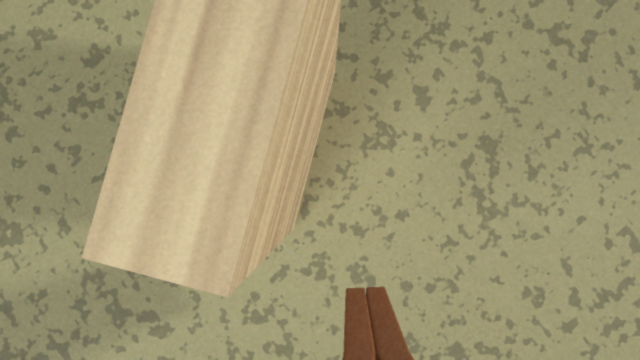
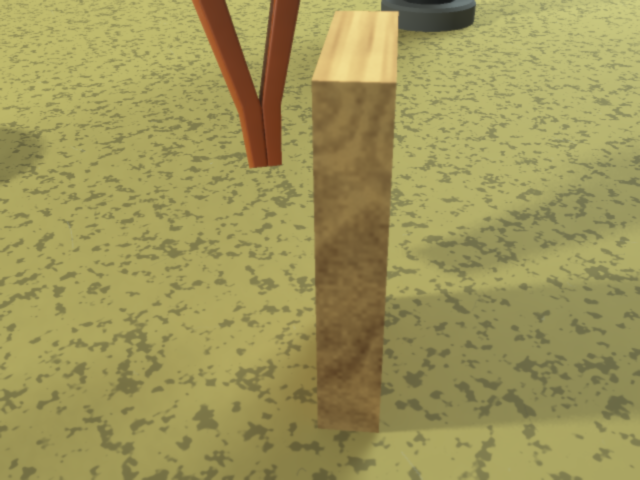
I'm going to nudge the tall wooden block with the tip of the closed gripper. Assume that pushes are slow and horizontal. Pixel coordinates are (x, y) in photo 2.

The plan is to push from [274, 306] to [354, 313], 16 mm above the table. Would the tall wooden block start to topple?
No
